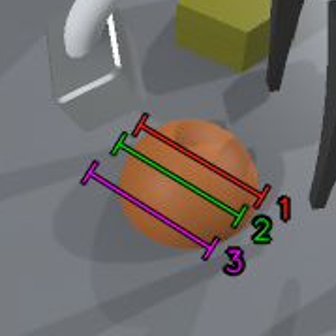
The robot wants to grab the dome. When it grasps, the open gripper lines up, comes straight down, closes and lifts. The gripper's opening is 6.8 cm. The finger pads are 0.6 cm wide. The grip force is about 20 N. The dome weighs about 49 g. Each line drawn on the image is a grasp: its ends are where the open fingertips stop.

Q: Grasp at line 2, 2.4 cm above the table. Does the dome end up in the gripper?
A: No
